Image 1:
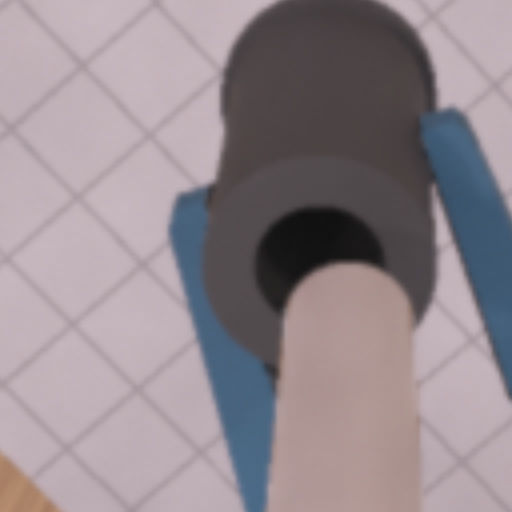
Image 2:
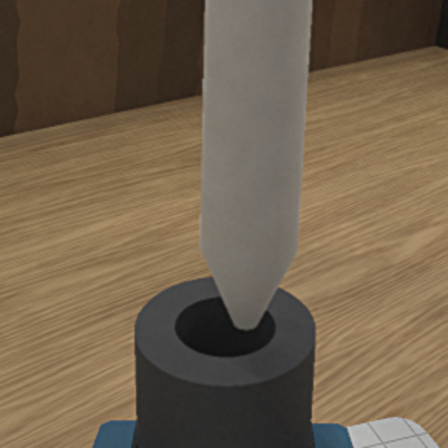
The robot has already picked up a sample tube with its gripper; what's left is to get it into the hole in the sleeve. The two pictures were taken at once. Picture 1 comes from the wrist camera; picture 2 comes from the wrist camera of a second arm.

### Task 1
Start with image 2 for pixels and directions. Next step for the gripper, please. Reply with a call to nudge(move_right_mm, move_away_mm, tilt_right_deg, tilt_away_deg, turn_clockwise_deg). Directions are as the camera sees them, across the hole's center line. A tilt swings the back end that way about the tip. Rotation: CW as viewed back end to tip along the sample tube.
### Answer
nudge(-2.6, 1.8, -1, -2, 0)
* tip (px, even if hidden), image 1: [349, 282]
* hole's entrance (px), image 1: [319, 267]
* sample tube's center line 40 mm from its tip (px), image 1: [346, 463]
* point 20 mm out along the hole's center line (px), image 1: [314, 355]
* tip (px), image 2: [245, 322]
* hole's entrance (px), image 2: [225, 325]
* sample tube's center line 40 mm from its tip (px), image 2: [258, 15]
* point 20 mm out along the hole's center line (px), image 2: [227, 186]
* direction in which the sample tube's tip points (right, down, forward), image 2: [-0.03, 0.96, 0.27]
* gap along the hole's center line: 1.7 mm
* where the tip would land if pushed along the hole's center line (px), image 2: [245, 334]
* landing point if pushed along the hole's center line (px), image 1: [350, 275]
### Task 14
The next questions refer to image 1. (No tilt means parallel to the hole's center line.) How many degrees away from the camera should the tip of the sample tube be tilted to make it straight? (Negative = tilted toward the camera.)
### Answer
-3°
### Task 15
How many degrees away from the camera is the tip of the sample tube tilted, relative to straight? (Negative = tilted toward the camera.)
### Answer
3°
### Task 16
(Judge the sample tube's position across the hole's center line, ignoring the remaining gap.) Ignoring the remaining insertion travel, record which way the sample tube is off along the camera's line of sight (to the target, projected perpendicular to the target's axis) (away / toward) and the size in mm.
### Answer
Away, 0.7 mm
